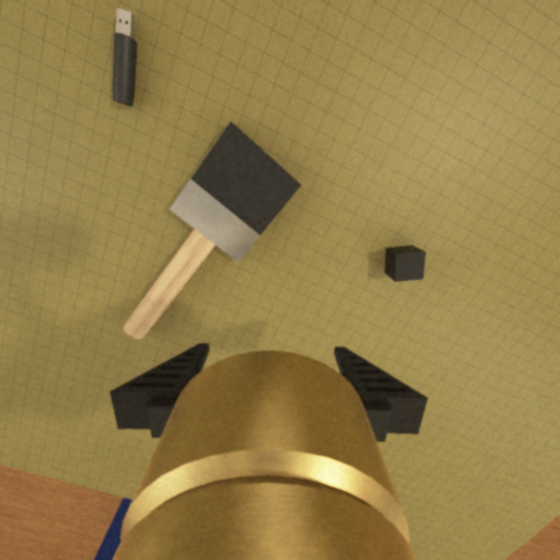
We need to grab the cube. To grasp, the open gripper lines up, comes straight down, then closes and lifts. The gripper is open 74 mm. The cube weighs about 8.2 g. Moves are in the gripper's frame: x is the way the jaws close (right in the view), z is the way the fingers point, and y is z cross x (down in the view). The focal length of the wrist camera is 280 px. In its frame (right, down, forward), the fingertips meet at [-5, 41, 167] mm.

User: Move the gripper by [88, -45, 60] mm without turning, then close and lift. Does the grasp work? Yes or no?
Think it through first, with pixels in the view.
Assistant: Open fingertips: [343, 252] and [441, 255]
Their height above the table: 10 mm
Way in: clear.
The fingers overlap it by 11 mm from their tips.
Width at the pads: 21 mm
Once gripped, the pads press on it about 5° from head-on.
Weight: about 8.2 g
Center of mass: [403, 262], 7 mm horizontally from the middle of where it's gripped
The pads can hold that.
Answer: Yes

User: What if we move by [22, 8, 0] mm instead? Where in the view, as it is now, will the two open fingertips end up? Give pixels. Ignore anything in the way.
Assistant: [246, 358] and [368, 361]

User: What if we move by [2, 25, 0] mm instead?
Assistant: [215, 381] and [333, 383]

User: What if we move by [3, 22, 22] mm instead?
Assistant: [223, 356] and [329, 358]

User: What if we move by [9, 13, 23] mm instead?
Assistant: [231, 344] and [338, 346]

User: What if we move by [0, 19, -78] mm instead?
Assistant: [163, 515] and [369, 517]

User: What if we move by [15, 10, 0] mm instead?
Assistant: [234, 361] and [356, 364]

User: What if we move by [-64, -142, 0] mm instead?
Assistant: [36, 48] and [216, 56]

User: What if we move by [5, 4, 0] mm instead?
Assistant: [218, 353] and [341, 355]
